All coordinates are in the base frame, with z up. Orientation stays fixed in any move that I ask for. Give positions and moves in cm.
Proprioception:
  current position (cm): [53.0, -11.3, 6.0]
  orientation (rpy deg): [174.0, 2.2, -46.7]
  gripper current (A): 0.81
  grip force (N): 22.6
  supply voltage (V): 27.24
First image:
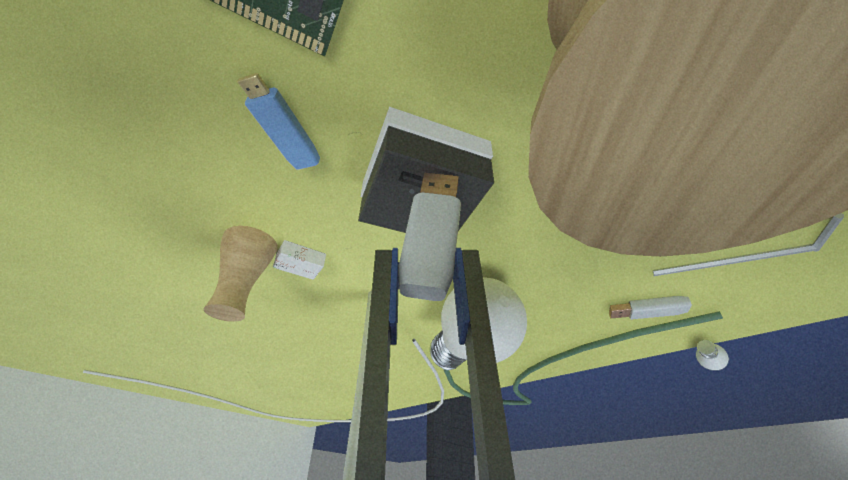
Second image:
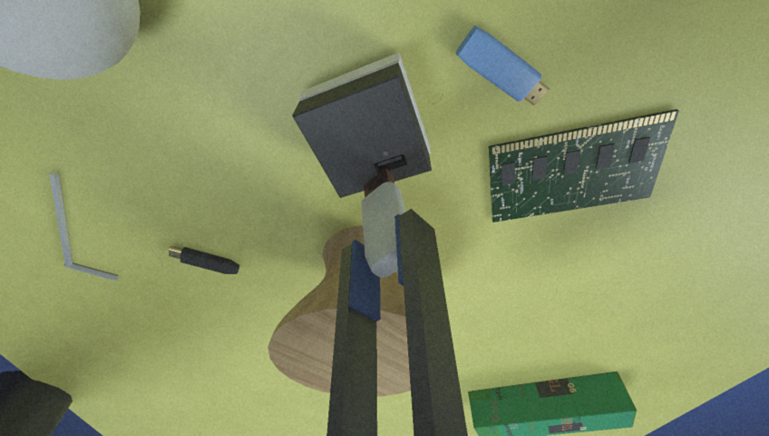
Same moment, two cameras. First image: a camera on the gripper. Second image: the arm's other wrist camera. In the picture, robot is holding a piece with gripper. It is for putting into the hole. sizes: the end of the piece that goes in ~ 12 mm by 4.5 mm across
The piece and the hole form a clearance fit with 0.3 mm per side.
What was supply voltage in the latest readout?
27.24 V
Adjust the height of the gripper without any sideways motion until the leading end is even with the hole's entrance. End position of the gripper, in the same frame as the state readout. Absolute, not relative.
[53.0, -11.3, 5.9]
